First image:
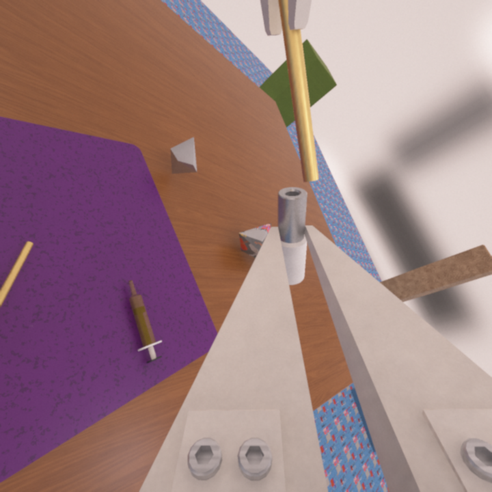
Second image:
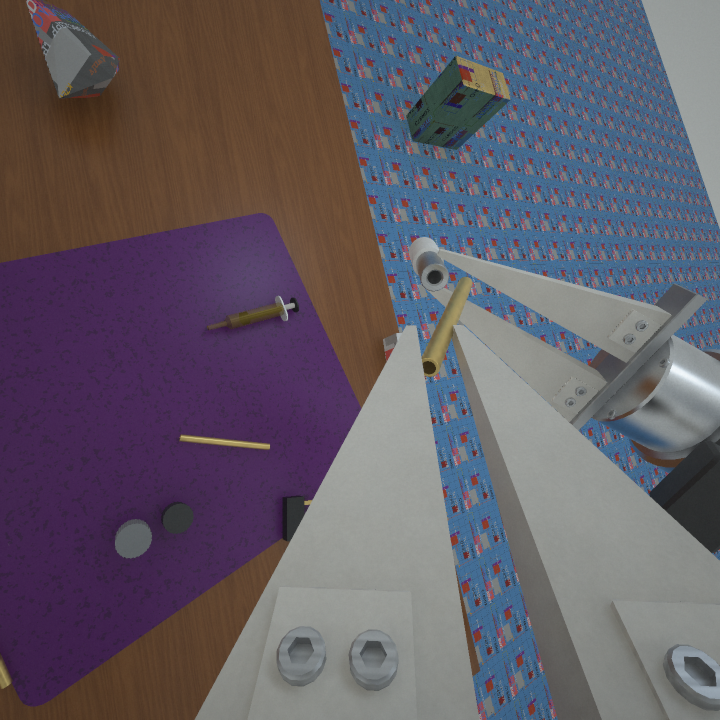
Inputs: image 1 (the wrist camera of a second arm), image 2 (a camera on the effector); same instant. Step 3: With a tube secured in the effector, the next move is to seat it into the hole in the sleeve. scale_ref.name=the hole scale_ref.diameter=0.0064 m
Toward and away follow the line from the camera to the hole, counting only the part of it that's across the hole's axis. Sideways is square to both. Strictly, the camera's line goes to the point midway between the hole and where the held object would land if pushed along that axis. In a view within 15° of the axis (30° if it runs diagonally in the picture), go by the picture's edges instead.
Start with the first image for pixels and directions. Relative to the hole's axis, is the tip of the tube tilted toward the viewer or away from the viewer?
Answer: toward
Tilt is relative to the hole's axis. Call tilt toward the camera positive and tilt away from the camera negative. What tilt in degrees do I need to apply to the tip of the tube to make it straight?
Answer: -15°
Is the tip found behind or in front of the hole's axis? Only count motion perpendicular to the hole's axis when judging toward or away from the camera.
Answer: in front
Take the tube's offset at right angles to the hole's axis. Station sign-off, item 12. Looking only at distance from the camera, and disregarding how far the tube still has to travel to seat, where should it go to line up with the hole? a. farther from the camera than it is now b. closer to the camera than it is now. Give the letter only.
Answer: a
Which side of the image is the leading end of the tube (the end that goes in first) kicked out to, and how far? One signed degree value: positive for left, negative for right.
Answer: -11°
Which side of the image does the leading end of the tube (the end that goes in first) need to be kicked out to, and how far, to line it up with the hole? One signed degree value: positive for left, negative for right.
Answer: 11°
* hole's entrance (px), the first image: [292, 192]
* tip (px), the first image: [311, 180]
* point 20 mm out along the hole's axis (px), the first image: [294, 147]
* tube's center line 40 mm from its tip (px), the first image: [296, 68]
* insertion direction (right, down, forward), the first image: [0.06, 0.82, 0.57]
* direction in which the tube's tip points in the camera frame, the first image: [0.20, 0.93, 0.30]
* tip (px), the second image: [465, 283]
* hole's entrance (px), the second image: [434, 277]
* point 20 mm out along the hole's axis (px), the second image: [441, 292]
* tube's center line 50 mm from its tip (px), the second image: [445, 328]
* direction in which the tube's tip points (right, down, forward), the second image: [0.35, -0.46, 0.82]
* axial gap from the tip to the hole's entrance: 0.96 cm
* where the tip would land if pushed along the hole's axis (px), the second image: [461, 276]
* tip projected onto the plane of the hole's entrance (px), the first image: [309, 202]
